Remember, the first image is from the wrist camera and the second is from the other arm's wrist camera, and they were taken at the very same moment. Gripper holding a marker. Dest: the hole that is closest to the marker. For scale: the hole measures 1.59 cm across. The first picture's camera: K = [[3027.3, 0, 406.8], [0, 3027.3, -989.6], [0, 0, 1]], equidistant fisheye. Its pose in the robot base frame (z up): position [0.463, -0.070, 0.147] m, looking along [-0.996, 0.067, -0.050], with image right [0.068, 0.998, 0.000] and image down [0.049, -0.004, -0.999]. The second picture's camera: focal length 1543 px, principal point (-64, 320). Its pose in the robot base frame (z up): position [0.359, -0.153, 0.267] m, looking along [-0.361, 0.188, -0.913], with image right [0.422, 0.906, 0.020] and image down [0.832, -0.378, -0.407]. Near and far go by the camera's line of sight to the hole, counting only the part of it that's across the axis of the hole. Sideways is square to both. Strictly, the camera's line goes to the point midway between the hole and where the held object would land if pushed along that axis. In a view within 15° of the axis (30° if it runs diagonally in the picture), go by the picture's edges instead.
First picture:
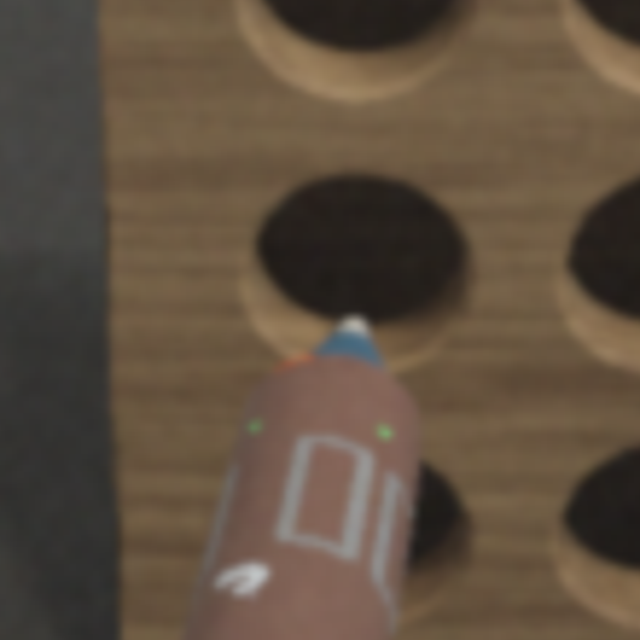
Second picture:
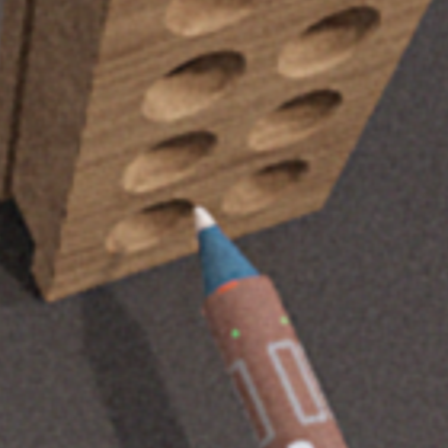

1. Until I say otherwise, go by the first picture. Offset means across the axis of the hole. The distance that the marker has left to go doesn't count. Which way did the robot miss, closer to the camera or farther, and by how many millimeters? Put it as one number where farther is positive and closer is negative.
-1 mm

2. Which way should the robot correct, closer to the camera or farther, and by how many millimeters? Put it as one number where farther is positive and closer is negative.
+1 mm

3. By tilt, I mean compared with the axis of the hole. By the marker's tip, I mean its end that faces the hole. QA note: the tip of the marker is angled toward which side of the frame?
Right

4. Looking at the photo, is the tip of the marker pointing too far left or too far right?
It's pointing too far right.

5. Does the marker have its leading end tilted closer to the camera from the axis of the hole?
no

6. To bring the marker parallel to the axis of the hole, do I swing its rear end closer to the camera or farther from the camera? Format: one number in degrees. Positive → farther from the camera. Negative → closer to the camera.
+2
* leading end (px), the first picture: (354, 326)
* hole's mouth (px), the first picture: (357, 277)
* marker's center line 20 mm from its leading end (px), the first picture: (327, 456)
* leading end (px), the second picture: (197, 209)
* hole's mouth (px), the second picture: (170, 161)
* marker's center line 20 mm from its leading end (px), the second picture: (244, 314)
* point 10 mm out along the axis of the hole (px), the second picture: (195, 211)
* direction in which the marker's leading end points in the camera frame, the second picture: [-0.29, -0.86, 0.42]
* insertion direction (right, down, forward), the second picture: [-0.36, -0.86, 0.37]
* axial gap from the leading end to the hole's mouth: 10 mm
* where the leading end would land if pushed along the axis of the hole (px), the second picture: (171, 157)
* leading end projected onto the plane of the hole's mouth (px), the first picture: (357, 262)
